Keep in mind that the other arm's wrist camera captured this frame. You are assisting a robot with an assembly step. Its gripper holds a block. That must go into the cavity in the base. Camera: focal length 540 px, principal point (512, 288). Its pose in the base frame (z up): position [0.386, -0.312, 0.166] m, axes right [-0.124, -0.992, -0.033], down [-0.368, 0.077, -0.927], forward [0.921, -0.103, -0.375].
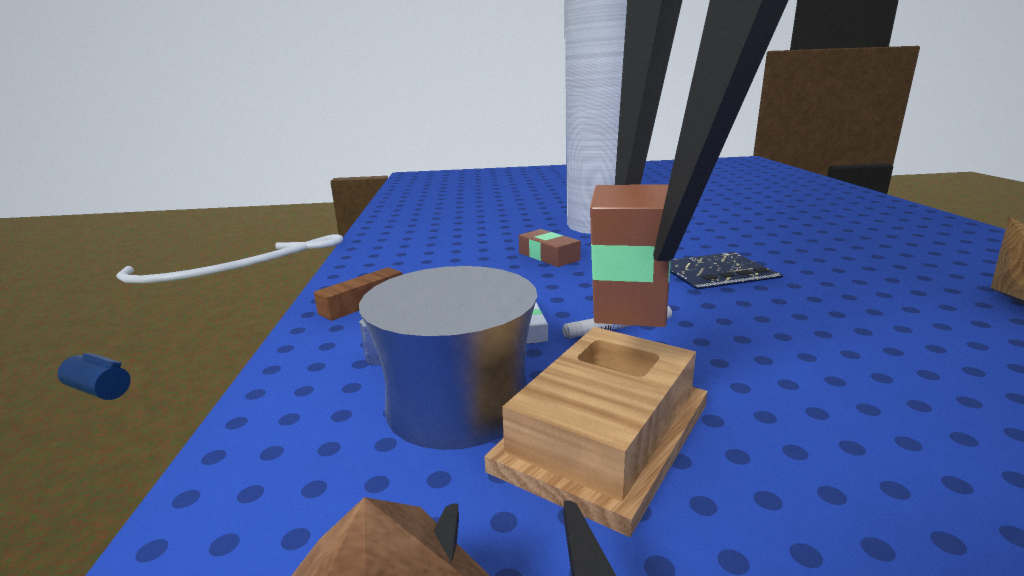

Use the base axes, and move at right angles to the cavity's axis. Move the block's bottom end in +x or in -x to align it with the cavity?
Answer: +x
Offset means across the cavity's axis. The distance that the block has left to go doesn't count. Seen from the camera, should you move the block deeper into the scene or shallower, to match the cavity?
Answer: Deeper
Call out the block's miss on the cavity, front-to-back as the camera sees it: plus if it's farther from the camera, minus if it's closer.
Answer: -19 mm
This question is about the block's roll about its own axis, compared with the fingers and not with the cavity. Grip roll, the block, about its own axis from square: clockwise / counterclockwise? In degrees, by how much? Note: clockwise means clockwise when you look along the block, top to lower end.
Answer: clockwise, 32°
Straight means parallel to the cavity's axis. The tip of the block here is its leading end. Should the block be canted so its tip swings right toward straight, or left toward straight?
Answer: Left
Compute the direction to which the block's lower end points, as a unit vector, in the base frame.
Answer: [0.22, -0.11, -0.97]
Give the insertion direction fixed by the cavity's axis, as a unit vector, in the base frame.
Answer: [0.00, 0.00, -1.00]
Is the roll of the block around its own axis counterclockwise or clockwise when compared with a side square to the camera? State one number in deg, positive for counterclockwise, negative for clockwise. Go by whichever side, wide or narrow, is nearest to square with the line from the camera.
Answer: -3
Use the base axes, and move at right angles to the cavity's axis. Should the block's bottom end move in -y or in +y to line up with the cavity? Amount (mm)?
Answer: -y, 3 mm
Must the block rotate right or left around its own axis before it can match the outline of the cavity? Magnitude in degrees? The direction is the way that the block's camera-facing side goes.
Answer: left, 20°
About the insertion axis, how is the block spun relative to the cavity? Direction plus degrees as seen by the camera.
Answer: CCW 20°
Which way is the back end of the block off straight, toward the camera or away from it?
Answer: Toward the camera, by 14°.
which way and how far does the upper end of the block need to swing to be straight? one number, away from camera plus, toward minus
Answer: +14°
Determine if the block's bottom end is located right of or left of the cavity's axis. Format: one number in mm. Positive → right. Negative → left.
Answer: 4
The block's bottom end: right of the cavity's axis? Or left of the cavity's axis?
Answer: right
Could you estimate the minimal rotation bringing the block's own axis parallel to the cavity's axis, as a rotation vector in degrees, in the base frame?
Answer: [6, 13, 0]
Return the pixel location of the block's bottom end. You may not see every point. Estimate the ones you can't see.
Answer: (630, 311)
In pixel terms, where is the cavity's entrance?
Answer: (618, 357)
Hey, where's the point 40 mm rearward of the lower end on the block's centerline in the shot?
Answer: (632, 215)
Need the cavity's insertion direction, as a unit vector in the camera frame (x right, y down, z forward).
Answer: [0.03, 0.93, 0.37]
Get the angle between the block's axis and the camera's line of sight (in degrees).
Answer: 51°
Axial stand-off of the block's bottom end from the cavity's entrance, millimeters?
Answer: 30 mm
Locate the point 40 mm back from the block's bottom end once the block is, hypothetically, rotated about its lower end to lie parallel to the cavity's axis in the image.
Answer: (636, 204)
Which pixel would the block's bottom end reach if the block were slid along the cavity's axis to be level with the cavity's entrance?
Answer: (626, 382)
